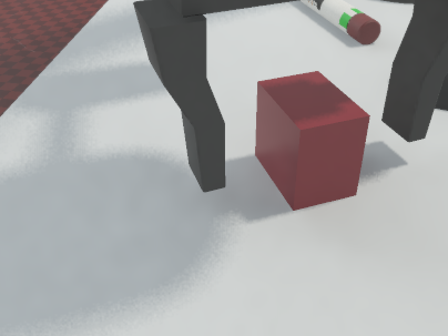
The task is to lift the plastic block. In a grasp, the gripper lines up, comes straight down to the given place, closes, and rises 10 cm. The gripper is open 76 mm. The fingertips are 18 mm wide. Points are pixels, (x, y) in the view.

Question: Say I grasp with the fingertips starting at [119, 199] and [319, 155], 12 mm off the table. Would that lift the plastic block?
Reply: No
